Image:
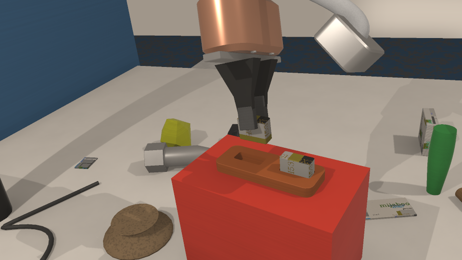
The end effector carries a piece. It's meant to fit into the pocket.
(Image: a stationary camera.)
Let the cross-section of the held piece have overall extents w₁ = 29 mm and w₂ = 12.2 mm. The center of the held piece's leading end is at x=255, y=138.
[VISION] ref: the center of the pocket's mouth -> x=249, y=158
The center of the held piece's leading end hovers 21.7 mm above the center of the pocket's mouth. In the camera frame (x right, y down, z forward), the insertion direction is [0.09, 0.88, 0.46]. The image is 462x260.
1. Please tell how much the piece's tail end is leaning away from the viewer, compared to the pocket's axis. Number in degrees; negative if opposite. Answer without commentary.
-3

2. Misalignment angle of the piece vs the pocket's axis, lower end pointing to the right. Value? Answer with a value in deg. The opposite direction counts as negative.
3

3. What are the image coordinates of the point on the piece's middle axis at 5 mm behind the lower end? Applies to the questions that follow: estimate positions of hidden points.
x=255, y=133

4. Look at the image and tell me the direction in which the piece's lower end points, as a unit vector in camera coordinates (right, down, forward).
[0.14, 0.86, 0.49]

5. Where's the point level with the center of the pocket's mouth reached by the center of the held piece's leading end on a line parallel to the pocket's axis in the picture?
x=257, y=158

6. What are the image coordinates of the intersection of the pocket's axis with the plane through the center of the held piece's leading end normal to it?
x=248, y=138

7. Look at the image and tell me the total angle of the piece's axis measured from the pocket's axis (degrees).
4
